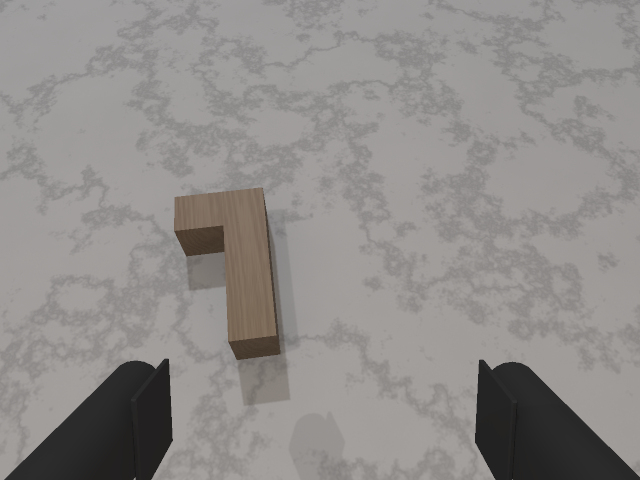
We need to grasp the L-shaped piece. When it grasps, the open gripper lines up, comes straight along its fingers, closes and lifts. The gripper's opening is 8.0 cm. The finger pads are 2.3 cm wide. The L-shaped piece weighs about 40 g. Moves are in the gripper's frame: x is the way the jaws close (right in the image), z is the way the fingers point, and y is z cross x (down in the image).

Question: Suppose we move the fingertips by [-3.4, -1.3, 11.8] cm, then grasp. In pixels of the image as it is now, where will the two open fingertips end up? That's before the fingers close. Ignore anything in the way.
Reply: [173, 262] and [335, 262]

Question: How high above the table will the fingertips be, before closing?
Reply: 3.0 cm

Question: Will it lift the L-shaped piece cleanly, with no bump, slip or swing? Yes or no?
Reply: Yes
